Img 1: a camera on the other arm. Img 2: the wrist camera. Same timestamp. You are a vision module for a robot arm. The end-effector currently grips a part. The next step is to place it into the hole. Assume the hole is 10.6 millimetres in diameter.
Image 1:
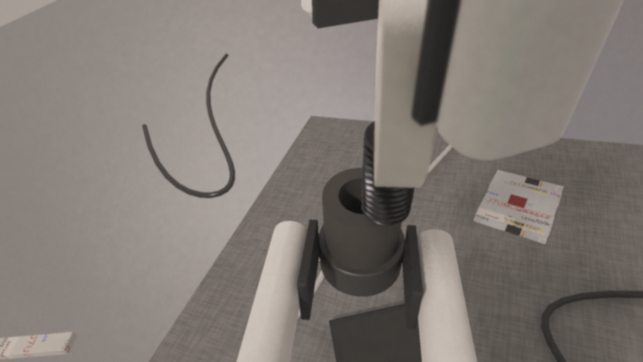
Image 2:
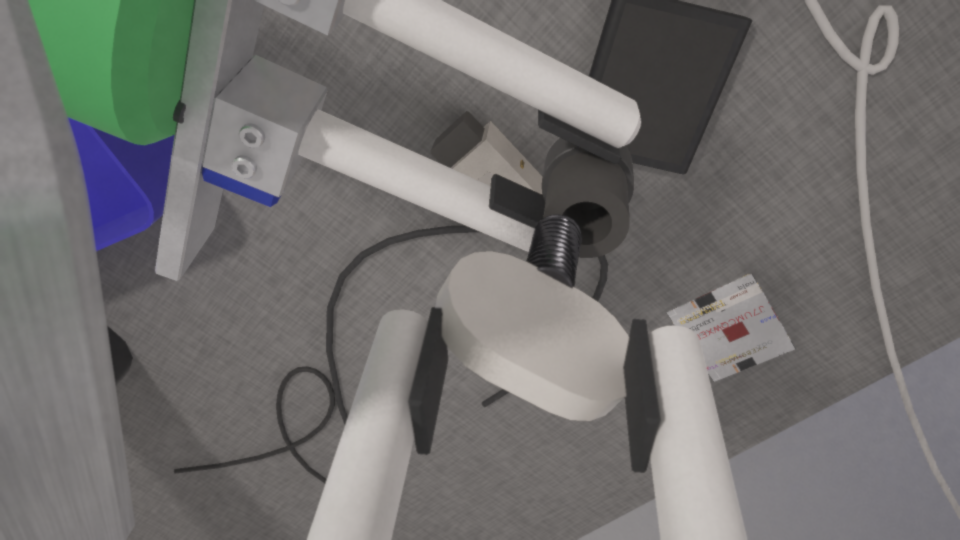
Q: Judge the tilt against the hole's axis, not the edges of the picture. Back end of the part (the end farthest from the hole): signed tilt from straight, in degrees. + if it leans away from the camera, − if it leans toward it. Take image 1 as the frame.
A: -4°

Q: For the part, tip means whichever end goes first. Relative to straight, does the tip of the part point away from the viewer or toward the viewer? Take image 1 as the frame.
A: away

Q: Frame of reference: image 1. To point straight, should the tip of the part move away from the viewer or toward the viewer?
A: toward

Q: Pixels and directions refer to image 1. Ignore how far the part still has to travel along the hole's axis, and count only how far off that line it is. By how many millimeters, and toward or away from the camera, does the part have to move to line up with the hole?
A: 3.5 mm away from the camera.

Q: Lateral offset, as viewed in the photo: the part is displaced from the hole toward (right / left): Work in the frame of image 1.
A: Right

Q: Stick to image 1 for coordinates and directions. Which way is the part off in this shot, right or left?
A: It's off to the right.

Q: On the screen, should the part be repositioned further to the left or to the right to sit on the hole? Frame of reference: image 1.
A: It should be repositioned further to the left.
